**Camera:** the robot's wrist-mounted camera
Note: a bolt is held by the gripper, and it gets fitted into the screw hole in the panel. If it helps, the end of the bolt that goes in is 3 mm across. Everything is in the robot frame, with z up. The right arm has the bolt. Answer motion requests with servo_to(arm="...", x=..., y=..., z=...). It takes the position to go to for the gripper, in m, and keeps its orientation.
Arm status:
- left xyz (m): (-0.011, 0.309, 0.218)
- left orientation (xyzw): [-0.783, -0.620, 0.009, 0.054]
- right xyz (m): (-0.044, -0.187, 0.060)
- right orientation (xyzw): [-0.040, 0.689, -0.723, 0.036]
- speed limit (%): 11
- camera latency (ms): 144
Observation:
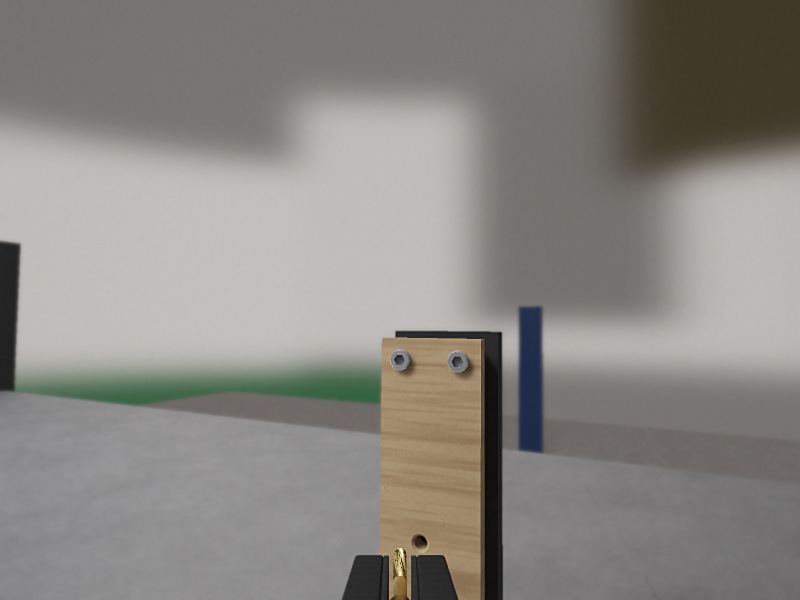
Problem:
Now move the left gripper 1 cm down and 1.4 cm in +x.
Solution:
servo_to(arm="left", x=0.003, y=0.309, z=0.208)
